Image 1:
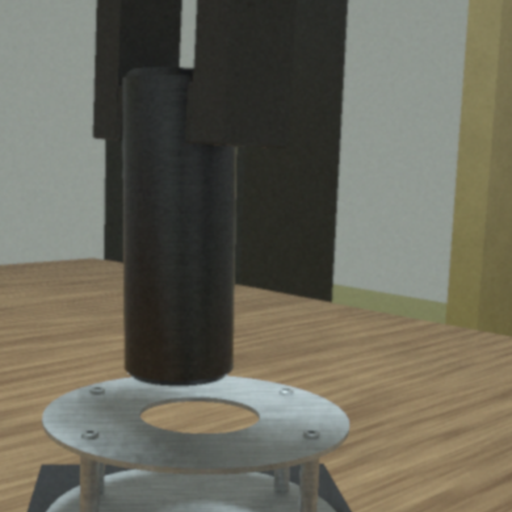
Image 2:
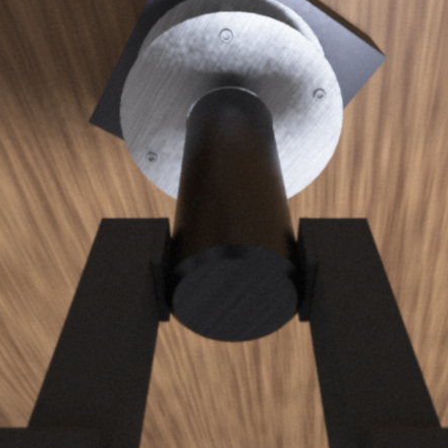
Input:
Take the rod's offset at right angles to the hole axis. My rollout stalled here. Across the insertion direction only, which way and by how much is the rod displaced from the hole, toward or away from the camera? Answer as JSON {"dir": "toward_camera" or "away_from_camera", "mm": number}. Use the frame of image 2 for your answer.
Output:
{"dir": "toward_camera", "mm": 8}
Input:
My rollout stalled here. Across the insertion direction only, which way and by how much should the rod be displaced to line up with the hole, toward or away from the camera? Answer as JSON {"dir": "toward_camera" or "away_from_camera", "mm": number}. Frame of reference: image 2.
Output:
{"dir": "away_from_camera", "mm": 8}
